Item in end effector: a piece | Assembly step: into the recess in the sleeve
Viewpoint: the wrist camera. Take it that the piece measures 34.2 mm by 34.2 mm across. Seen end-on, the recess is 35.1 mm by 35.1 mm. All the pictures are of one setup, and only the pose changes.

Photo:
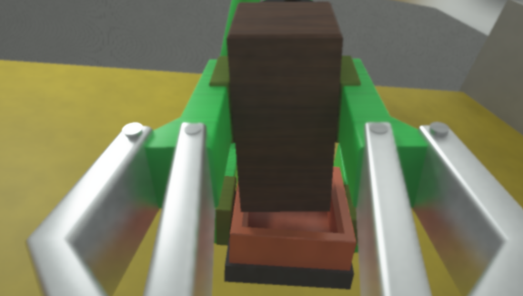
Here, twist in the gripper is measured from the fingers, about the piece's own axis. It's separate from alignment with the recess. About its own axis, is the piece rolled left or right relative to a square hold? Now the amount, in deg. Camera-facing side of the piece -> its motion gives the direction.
0°

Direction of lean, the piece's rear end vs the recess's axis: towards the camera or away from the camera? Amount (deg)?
Towards, 4°
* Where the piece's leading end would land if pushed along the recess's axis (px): (284, 191)

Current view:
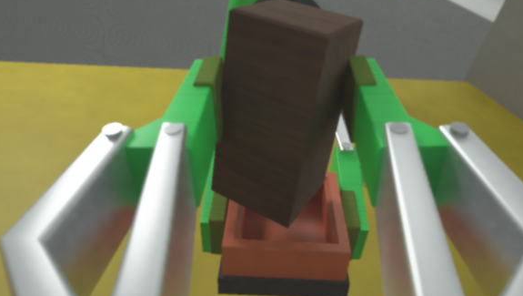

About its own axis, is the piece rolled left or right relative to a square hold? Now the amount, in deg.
Left, 28°

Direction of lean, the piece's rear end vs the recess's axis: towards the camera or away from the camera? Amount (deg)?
Away, 3°
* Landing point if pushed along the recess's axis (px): (268, 199)

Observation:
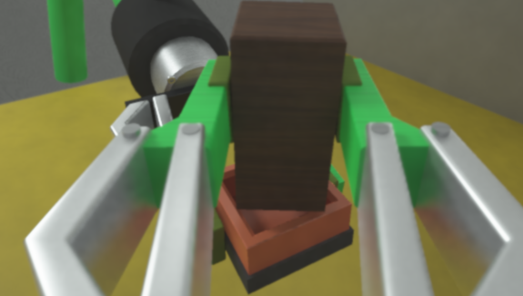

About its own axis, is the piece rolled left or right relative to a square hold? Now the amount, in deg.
0°

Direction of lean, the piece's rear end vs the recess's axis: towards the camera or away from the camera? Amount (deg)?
Towards, 2°
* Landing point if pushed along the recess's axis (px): (280, 187)

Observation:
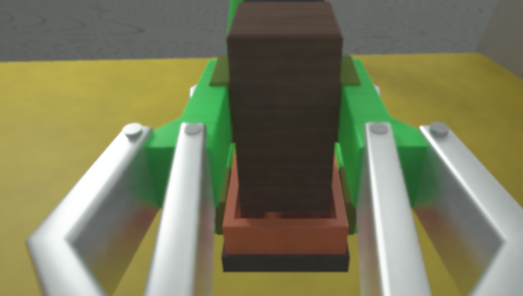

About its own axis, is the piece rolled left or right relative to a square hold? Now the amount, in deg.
0°

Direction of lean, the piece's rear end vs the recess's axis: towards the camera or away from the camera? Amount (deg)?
0°
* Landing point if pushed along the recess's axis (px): (285, 183)

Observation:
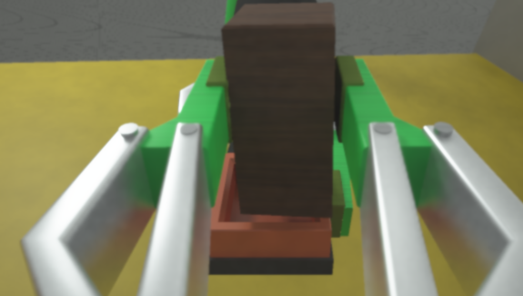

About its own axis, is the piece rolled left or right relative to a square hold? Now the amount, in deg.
Left, 6°

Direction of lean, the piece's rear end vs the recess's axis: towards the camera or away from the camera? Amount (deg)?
Away, 6°
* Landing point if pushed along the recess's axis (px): (289, 194)

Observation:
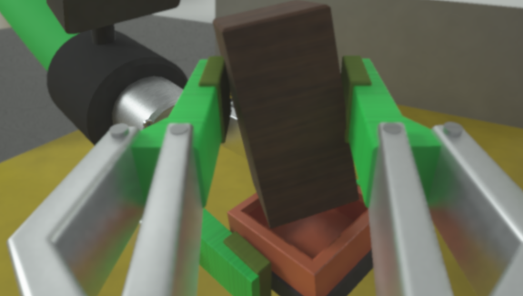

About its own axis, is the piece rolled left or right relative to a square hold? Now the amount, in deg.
Right, 15°

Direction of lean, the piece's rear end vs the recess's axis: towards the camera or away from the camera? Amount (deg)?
Away, 6°
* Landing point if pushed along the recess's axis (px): (303, 203)

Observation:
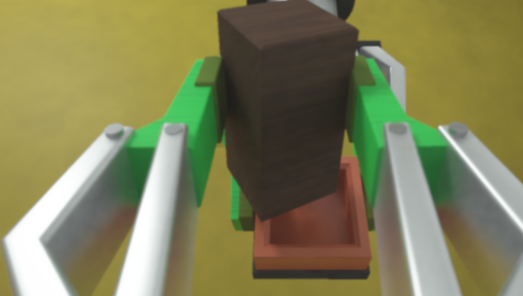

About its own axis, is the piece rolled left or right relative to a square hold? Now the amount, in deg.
Right, 29°

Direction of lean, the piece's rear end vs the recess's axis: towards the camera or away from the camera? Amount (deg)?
Away, 18°
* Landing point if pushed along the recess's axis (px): (280, 190)

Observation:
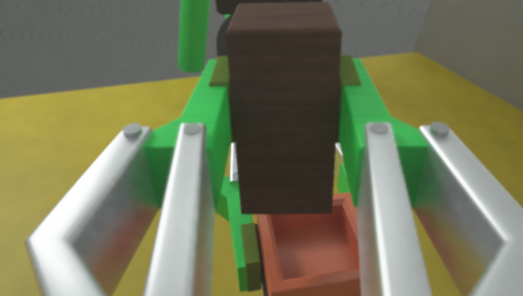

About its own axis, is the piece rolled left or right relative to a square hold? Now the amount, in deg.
0°

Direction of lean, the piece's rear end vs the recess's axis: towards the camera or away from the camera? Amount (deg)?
Away, 3°
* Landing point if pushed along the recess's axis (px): (286, 227)
